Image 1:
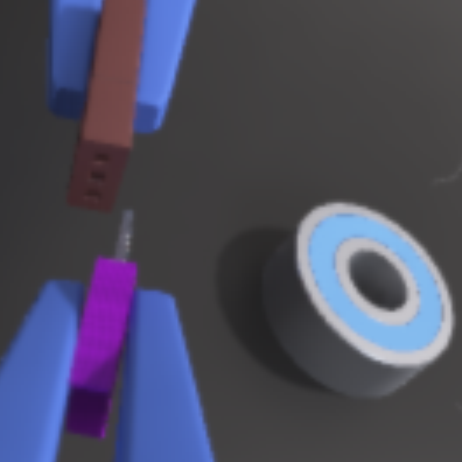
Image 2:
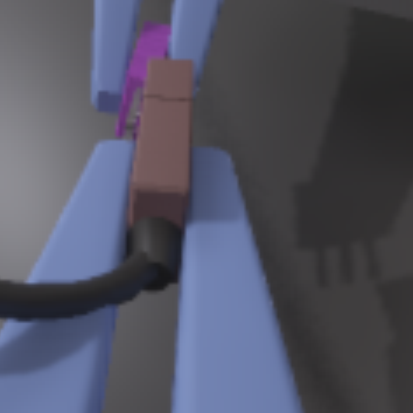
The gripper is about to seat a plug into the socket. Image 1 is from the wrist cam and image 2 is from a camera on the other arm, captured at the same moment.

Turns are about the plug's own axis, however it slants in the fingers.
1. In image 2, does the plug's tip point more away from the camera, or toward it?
Toward
